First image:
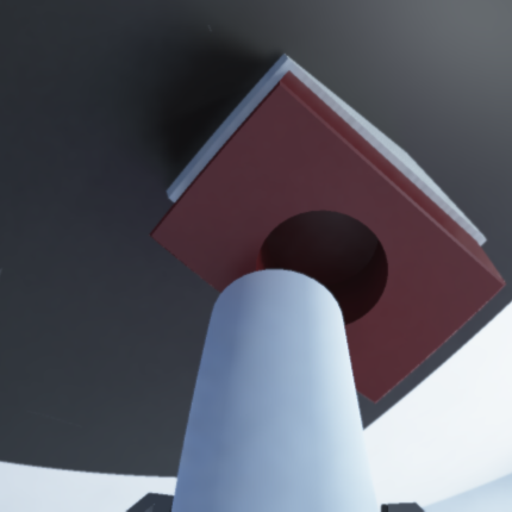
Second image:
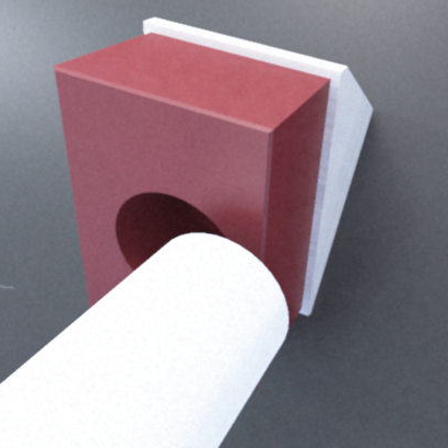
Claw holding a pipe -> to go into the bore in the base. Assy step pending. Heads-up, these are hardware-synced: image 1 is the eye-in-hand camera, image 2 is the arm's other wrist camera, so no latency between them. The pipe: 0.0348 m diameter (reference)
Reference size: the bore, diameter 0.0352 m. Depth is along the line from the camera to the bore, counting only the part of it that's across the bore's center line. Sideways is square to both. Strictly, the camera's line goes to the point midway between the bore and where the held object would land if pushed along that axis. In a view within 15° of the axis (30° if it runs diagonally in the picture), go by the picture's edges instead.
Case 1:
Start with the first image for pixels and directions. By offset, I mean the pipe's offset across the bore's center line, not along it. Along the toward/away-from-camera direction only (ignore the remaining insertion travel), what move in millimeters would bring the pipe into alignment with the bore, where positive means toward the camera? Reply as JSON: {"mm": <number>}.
{"mm": 14}

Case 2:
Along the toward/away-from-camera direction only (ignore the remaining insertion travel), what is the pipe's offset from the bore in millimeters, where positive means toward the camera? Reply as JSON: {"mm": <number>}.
{"mm": -14}

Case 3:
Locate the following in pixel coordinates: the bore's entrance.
(322, 272)

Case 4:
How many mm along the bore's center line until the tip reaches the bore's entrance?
8 mm

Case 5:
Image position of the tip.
(276, 328)

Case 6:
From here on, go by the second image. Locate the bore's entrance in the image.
(174, 253)

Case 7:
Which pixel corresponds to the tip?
(219, 299)

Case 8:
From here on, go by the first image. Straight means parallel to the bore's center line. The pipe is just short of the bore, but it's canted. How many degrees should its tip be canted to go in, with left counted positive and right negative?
-3°

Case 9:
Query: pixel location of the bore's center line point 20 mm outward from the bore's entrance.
(322, 309)

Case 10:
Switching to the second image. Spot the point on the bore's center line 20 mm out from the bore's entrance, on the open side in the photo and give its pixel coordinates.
(116, 310)

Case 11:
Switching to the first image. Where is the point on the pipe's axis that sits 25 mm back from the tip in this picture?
(275, 388)

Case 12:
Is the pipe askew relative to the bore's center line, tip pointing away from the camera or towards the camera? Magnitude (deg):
1° towards

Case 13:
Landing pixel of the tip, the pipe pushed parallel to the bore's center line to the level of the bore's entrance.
(278, 313)

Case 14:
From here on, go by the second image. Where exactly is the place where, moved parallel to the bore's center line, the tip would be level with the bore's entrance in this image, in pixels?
(236, 277)

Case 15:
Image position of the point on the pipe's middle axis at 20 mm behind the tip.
(161, 366)

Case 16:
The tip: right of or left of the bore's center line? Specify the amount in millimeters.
15 mm right

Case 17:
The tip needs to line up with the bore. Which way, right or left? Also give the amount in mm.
15 mm left

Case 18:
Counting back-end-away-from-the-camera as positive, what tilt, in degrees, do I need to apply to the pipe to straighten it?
2 degrees

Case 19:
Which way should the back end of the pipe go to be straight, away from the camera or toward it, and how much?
Away from the camera, 2 degrees.
